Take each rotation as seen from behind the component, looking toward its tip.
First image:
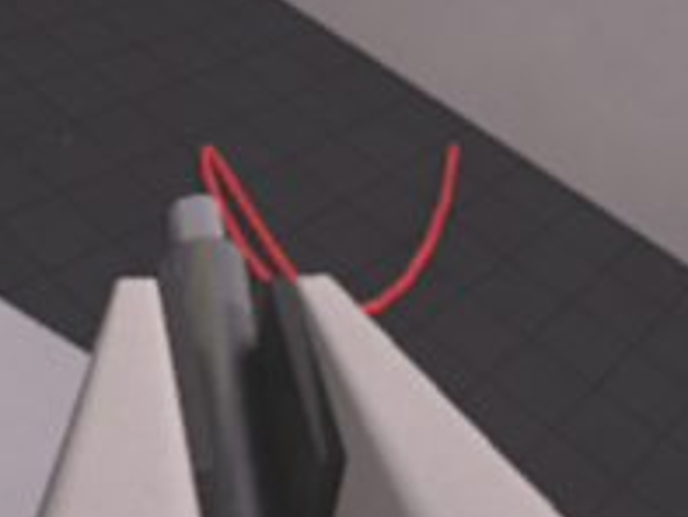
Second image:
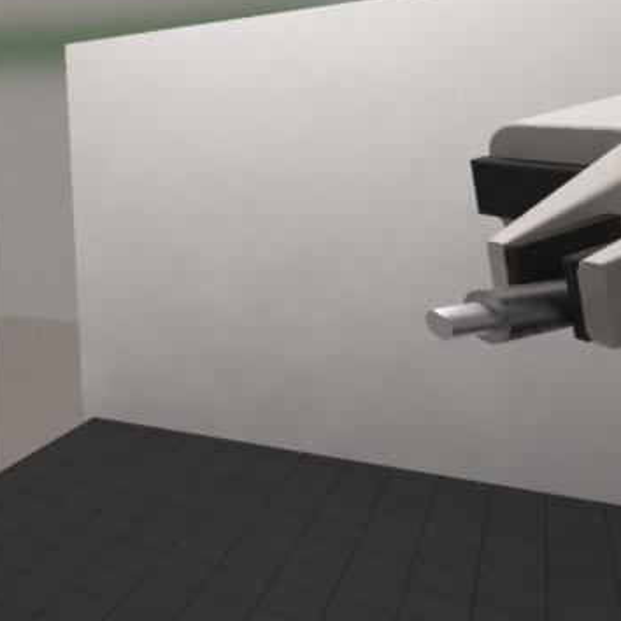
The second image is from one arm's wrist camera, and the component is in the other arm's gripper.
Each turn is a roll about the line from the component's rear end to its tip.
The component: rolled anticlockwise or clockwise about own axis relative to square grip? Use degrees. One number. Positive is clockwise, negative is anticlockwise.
-15.6
